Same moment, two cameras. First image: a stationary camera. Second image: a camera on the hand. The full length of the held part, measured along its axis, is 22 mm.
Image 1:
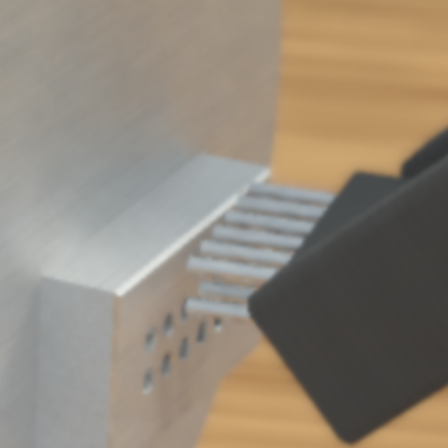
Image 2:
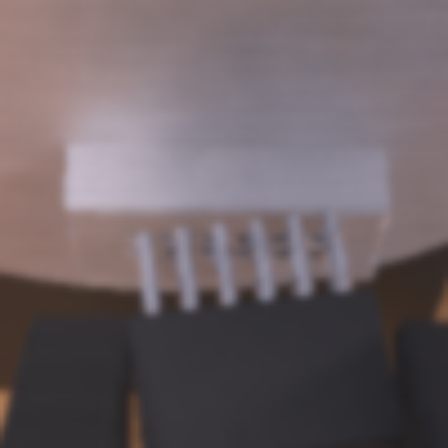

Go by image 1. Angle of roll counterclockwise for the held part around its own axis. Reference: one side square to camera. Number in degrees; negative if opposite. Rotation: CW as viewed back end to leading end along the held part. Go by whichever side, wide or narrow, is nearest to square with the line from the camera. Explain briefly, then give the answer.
Across its leading end, its midline runs from x=218, y=273 to x=221, y=217
Square to the camera, that would run from x=215, y=275 to x=224, y=216
So it's rolled about 23° counterclockwise
So: 23
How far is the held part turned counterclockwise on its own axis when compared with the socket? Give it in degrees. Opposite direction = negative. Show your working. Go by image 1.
Across its leading end, its midline runs from x=218, y=273 to x=221, y=217
Matched to the socket, that would run from x=218, y=273 to x=221, y=217
So it's rolled about 0°
So: 0
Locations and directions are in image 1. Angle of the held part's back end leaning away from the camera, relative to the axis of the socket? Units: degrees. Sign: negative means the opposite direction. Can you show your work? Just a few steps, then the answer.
If it were straight, the held part would be seen about 69° from end-on
It's seen about 76° from end-on
Its back end leans 76 - 69 = 7° farther from the camera, so its leading end points closer to the camera
So: 7
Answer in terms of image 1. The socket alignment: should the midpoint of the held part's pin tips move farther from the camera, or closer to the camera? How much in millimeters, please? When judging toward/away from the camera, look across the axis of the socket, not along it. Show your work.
Image 1: leading end at x=219, y=245, socket at x=194, y=321
Image 2: leading end at x=237, y=232, socket at x=225, y=246
Let g be the gap along the axis, d the offset away from image 1's camera, and s the offset downward in image 1
s ≈ -6.5 mm
In image 1 it looks 0.6 mm out along the axis: 0.93 g + 0.36 d = 0.6
In image 2 it looks 1.1 mm across the axis (right is positive): 0.9 d - 0.43 s = 1.1
Solving: g = 1.4 mm, d = -1.9 mm
So: Farther, 1.9 mm
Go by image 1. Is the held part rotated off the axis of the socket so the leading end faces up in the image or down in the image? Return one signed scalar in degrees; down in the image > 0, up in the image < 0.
4
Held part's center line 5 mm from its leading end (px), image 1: x=278, y=254
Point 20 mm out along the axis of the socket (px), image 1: x=420, y=373
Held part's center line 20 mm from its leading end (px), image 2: x=269, y=446
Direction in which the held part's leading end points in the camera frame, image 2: [-0.11, -0.82, 0.56]
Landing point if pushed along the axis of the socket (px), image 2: x=237, y=218
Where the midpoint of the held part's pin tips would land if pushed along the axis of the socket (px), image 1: x=204, y=242
